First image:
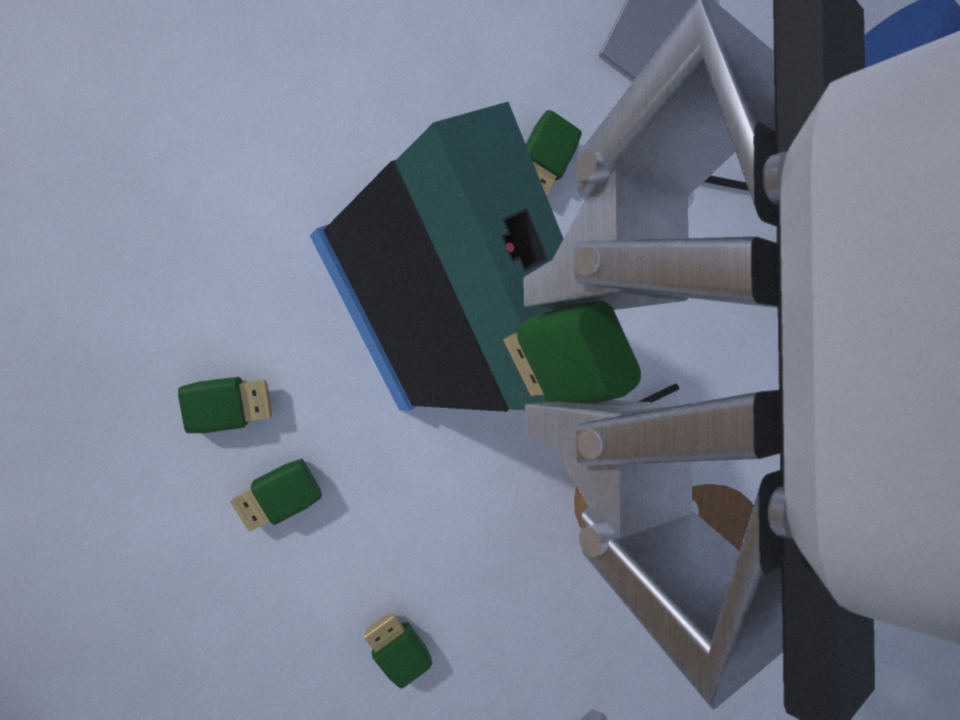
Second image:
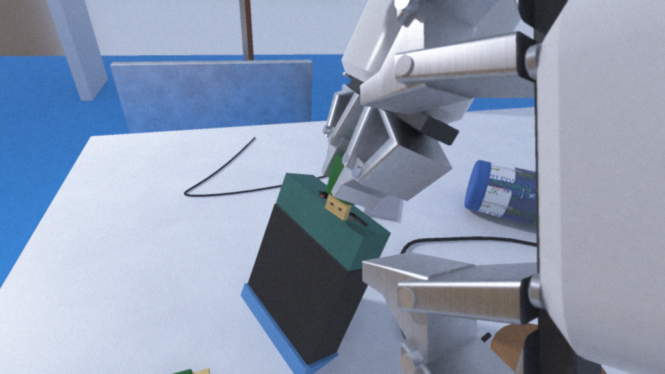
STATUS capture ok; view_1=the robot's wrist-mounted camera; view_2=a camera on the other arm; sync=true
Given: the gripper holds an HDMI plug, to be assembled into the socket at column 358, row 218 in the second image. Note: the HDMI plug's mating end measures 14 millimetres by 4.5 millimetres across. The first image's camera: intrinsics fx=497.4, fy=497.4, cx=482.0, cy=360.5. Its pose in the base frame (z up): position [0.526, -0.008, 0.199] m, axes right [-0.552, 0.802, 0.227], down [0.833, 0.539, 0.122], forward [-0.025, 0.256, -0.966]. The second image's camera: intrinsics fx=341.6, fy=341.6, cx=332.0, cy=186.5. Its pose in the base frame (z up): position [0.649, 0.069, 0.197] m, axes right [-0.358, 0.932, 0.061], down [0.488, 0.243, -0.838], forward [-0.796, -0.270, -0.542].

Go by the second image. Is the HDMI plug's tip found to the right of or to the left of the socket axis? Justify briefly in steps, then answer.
Tip at x=336, y=214, socket at x=358, y=218
Gap along the axis ≈ 2.8 mm
Pushed straight in, it lands at x=335, y=218
Its miss has a component of 21.3 px to the left
Scale that way ≈ 1.94 px/mm
Offset = 21.3 / 1.94 = 11.0 mm
=> left
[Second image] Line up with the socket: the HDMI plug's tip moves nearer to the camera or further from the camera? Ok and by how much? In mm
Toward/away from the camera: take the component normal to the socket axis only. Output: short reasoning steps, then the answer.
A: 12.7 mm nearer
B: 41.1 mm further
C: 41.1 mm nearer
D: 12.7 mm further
The second image: tip at x=336, y=214, socket at x=358, y=218
The first image: tip at x=523, y=363, socket at x=566, y=336
Let g be the gap along the axis, d the offset away from the second image's camera, and s the offset to the right in the second image
s ≈ -11.0 mm
In the second image it looks -2.0 mm out along the axis: 0.93 g + 0.36 d + 0.01 s = -2.0
In the first image it looks 4.7 mm across the axis (down is positive): -0.84 d + 0.54 s = 4.7
Solving: g = 2.9 mm, d = -12.7 mm
=> D
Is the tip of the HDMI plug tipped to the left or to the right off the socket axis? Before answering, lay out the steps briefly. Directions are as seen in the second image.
Tip at x=336, y=214
10 mm back along its center line: x=342, y=195
If it were straight, that would be at x=344, y=196
The difference has a component of 1.9 px to the left
At about 2.04 px/mm, that's 1.9 / 2.04 = 0.9 mm
Its tail end leans asin(0.9 / 10) = 5° that way, so its tip points to the right
=> right
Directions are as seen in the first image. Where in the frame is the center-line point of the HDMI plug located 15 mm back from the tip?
x=564, y=356
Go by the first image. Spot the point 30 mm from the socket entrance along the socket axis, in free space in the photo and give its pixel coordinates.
x=670, y=322
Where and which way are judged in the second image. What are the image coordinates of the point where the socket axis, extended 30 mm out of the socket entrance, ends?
x=379, y=168
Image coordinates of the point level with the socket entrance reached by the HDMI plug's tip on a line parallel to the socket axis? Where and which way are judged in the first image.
x=516, y=363
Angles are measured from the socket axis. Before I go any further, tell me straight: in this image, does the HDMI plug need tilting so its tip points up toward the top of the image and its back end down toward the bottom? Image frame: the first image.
Yes
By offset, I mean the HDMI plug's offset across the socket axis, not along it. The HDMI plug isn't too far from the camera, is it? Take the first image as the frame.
No, it isn't.
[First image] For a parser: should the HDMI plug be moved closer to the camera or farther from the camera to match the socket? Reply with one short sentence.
It should be moved farther from the camera.
